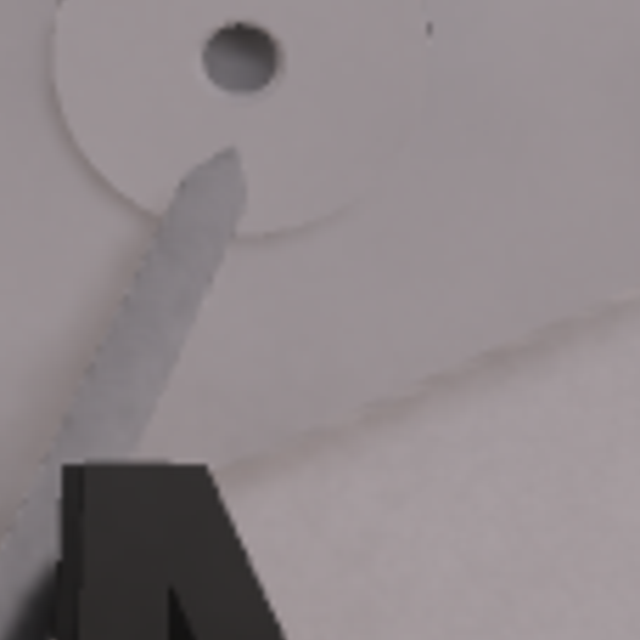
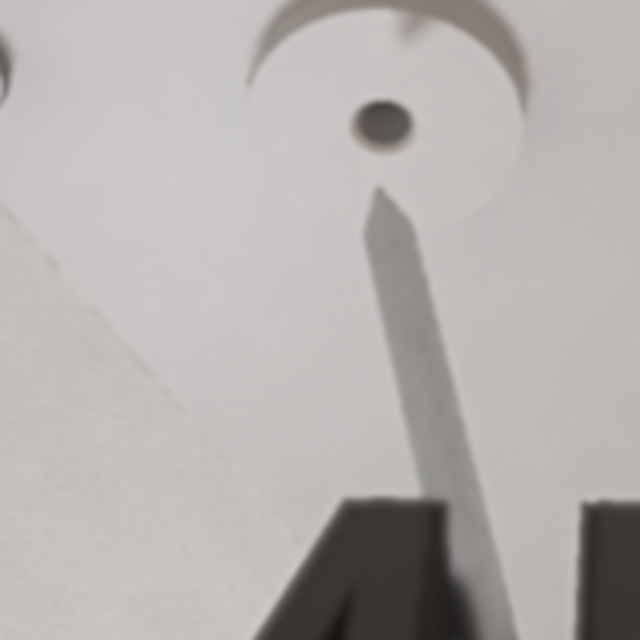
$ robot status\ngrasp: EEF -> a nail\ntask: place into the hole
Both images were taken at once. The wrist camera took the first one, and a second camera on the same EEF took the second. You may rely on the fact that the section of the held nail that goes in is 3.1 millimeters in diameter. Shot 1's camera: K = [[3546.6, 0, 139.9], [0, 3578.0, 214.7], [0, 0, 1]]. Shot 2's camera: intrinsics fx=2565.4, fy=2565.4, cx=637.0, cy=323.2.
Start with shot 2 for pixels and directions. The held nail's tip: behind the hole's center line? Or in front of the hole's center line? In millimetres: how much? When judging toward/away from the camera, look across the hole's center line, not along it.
in front, 1 mm
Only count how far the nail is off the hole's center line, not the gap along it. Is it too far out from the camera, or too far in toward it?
Too far in toward the camera, 1 mm.
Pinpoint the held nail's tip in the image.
(378, 189)
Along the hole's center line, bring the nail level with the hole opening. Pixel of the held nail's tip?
(383, 114)
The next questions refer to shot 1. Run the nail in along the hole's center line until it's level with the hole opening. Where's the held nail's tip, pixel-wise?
(239, 81)
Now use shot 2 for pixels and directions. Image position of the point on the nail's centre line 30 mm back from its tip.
(455, 510)
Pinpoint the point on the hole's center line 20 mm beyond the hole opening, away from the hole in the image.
(371, 328)
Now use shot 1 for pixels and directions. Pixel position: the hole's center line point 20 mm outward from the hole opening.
(226, 245)
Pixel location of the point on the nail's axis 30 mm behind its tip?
(71, 494)
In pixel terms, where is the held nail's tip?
(234, 150)
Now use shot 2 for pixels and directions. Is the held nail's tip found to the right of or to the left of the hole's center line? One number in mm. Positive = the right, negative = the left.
0
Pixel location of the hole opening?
(384, 126)
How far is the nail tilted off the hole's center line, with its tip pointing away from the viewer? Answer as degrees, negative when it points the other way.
4
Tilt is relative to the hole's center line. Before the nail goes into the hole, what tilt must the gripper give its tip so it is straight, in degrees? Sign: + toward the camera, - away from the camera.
+4°
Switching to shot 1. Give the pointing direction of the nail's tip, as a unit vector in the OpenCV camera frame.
[0.23, -0.44, 0.87]
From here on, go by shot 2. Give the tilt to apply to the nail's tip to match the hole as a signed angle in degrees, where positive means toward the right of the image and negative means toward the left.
+10°
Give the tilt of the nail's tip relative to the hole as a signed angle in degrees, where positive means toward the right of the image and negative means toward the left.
-10°
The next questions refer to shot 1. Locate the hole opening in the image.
(240, 62)
